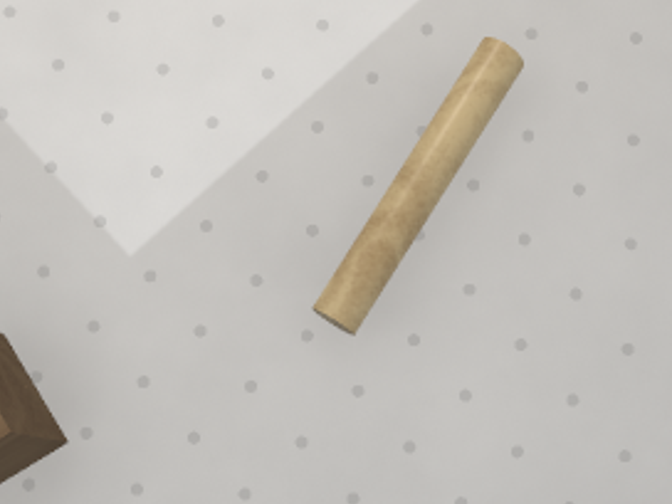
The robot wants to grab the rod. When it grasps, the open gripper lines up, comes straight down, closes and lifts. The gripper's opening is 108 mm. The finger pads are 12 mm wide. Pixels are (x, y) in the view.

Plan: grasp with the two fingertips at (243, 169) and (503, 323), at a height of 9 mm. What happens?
It's held firmly, and lifts cleanly.
